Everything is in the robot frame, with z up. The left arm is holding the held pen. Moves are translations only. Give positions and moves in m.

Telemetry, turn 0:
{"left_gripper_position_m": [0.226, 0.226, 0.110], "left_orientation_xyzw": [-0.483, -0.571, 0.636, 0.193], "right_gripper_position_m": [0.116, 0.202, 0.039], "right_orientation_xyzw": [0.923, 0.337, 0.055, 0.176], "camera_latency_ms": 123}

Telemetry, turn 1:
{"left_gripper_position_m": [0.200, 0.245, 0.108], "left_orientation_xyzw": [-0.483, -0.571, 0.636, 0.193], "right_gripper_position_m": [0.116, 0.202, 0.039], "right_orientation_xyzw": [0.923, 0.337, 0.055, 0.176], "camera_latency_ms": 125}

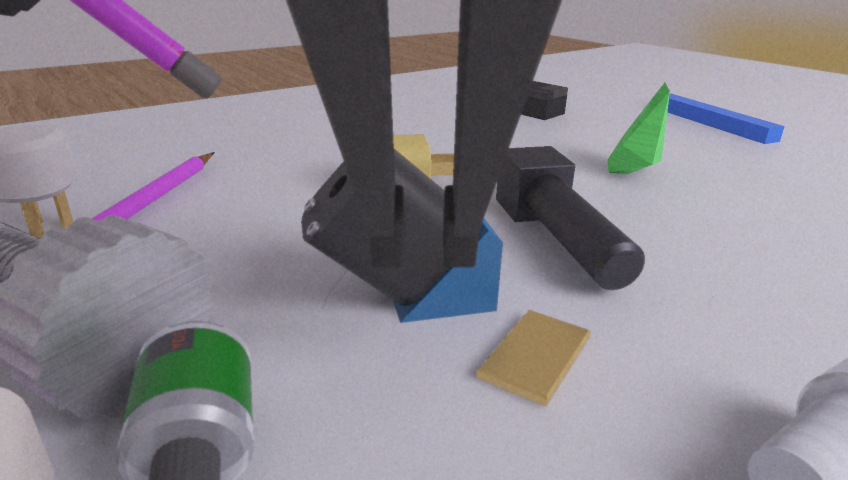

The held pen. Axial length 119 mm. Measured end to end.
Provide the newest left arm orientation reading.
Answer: [-0.483, -0.571, 0.636, 0.193]
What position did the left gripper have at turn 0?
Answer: [0.226, 0.226, 0.110]
